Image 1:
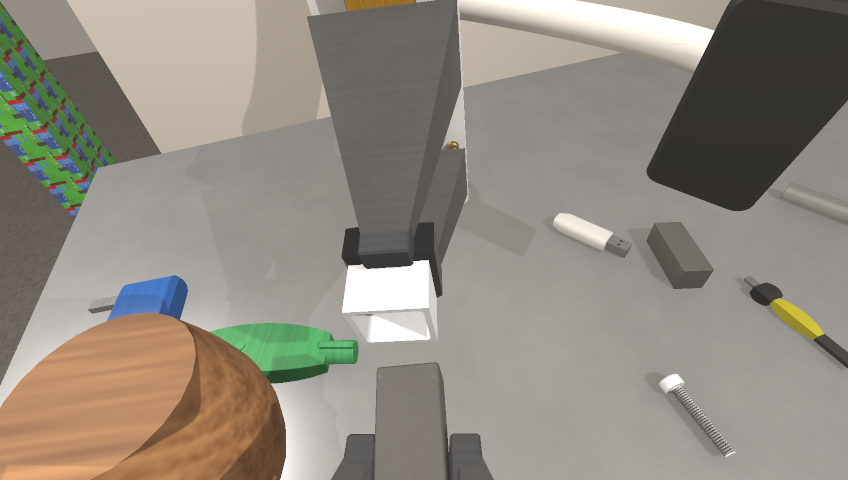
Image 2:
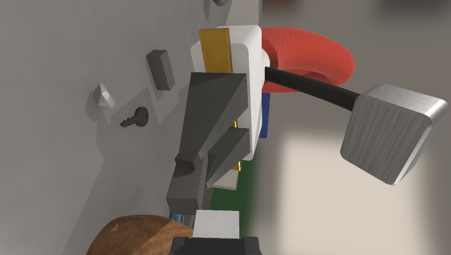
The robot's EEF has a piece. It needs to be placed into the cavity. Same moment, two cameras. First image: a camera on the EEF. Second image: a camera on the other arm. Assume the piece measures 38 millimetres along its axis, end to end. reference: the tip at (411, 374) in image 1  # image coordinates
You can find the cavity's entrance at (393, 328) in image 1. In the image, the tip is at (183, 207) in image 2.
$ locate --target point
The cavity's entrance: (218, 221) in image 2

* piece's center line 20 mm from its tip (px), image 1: (413, 459)
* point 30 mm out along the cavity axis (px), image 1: (385, 473)
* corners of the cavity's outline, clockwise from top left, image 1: (349, 315), (423, 311), (431, 339), (367, 342)
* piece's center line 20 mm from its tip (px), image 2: (190, 175)
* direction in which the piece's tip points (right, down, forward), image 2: [-0.03, 0.64, -0.77]
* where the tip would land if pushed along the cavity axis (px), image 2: (181, 218)
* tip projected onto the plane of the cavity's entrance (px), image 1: (412, 353)
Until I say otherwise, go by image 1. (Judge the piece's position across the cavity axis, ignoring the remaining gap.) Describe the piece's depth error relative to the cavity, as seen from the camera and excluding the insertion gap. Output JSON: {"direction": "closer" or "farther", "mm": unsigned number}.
{"direction": "farther", "mm": 17}
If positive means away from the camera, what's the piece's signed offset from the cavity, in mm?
+17 mm
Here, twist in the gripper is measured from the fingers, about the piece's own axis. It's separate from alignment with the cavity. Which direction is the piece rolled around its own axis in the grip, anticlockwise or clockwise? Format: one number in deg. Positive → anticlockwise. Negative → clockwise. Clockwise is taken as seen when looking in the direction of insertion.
6
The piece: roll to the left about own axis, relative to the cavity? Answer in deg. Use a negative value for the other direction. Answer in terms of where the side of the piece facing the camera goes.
0
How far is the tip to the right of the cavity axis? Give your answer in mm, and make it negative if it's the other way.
5
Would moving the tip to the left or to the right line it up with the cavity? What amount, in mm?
left, 5 mm
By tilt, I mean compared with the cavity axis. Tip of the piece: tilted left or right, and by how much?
Left by 3°
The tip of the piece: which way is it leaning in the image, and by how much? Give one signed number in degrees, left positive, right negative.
3°
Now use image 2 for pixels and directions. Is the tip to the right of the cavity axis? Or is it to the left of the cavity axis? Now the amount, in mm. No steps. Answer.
left, 18 mm
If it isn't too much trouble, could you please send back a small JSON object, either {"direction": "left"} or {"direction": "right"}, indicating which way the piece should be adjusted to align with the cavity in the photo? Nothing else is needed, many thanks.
{"direction": "right"}
